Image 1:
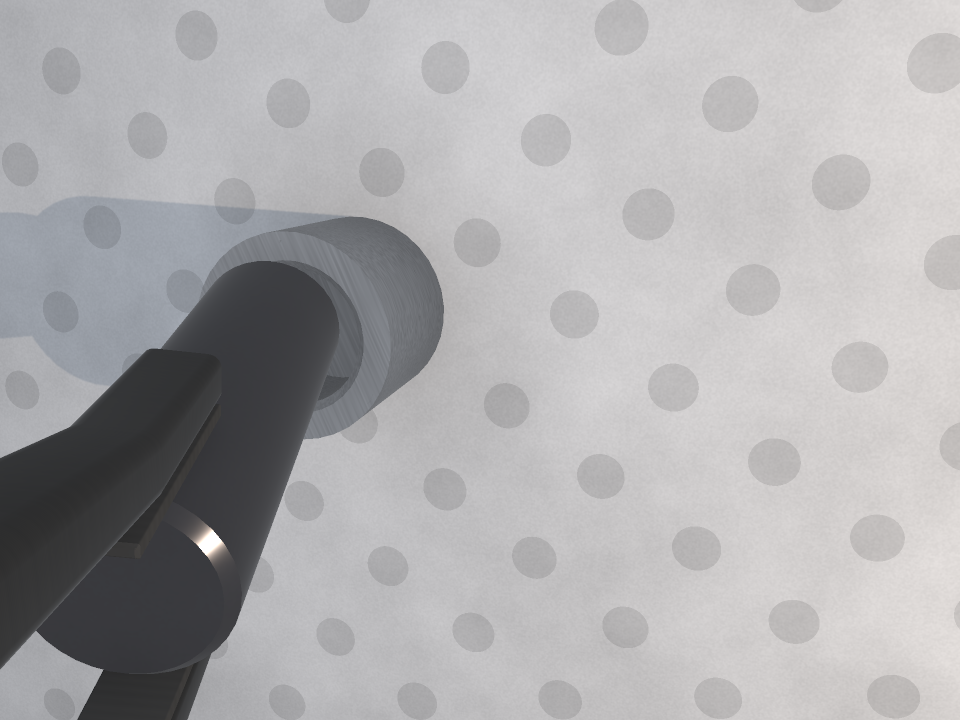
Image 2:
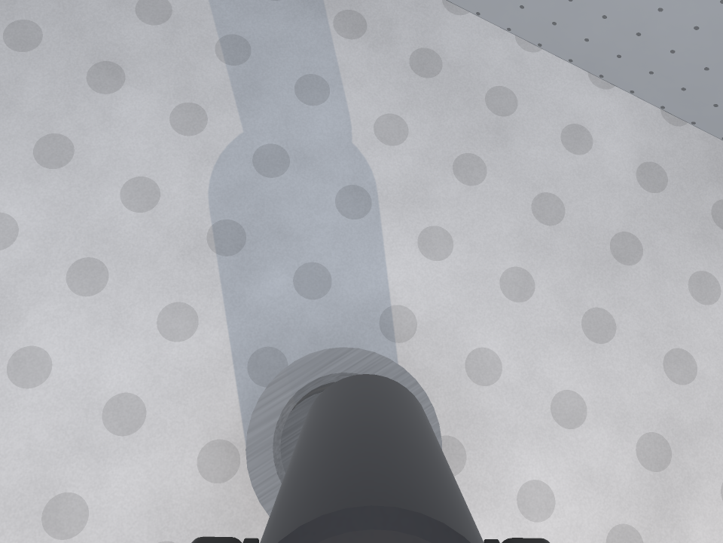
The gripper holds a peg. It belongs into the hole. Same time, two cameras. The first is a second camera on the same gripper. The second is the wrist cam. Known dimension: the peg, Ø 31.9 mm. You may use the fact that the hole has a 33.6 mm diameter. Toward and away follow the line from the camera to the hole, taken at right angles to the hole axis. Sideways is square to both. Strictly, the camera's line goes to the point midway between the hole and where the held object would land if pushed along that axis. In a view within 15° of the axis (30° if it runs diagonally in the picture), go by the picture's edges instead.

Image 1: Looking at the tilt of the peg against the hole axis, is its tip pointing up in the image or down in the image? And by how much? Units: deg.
up, 16°
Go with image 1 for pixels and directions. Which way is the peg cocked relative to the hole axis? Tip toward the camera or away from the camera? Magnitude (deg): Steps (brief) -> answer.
Tip at (272, 323)
50 mm back along its center line: (214, 426)
If it were straight, that would be at (141, 377)
The difference has a component of 36.0 px toward the camera
At about 4.6 px/mm, that's 36.0 / 4.6 = 7.8 mm
Its rear end leans asin(7.8 / 50) = 9° that way, so its tip points away from the camera
Answer: away, 9°
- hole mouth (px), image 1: (290, 338)
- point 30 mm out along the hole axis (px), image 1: (225, 368)
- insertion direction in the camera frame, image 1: [0.26, -0.23, 0.94]
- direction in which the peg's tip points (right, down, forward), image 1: [0.00, -0.41, 0.91]
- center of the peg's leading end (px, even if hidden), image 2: (366, 436)
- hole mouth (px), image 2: (346, 445)
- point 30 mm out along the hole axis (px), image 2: (363, 441)
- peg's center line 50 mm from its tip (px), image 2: (369, 505)
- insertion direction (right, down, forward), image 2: [-0.15, 0.27, 0.95]
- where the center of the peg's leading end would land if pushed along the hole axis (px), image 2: (362, 436)
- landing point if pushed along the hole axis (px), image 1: (284, 318)
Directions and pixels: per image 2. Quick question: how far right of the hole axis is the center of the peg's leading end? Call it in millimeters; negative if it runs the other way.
4.4
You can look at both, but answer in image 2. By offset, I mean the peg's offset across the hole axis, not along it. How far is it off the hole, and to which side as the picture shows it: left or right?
4.4 mm to the right
